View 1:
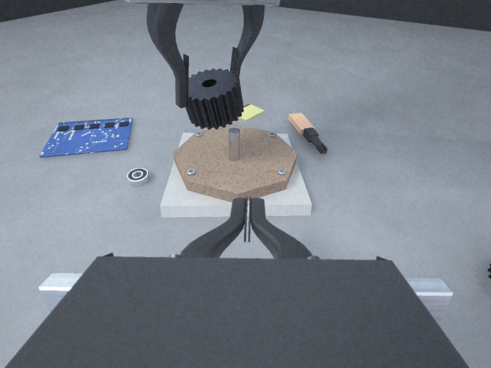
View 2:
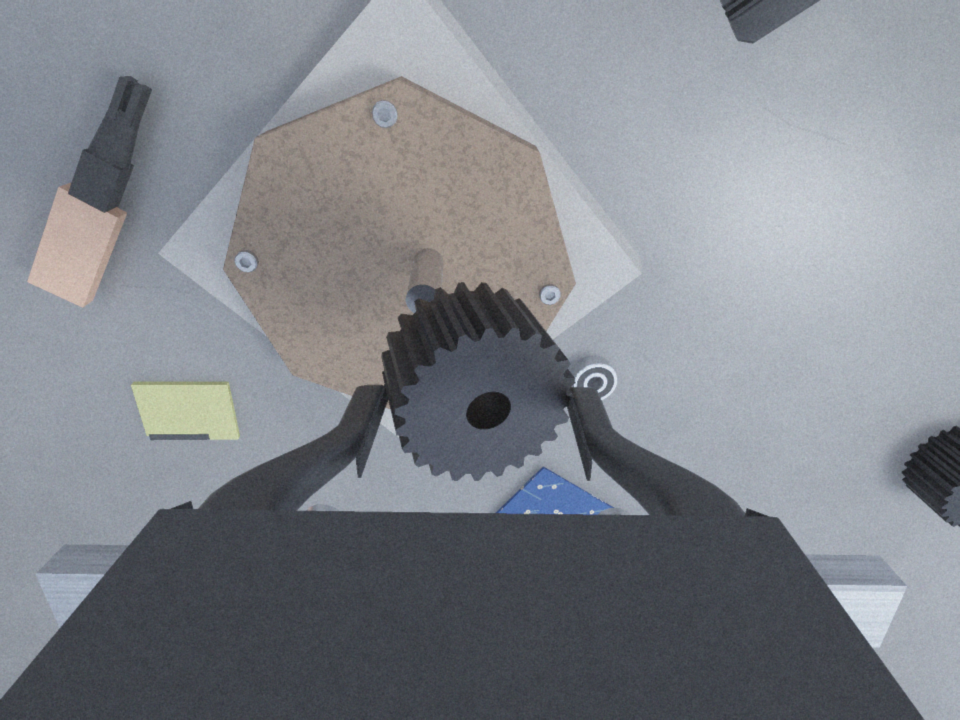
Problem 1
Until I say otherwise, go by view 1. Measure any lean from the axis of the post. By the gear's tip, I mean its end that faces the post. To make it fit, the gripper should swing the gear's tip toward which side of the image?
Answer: Left
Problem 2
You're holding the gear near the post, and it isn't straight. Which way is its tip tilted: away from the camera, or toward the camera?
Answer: away
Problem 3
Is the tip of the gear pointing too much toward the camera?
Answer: No
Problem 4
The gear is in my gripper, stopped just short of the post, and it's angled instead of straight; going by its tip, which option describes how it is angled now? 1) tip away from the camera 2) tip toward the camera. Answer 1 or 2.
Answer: 1
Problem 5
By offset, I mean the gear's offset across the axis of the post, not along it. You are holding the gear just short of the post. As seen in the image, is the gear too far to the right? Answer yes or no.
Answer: No
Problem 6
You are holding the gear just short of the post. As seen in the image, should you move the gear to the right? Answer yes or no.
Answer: Yes
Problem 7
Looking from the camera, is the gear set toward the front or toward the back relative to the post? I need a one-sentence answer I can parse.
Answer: It is set toward the front.
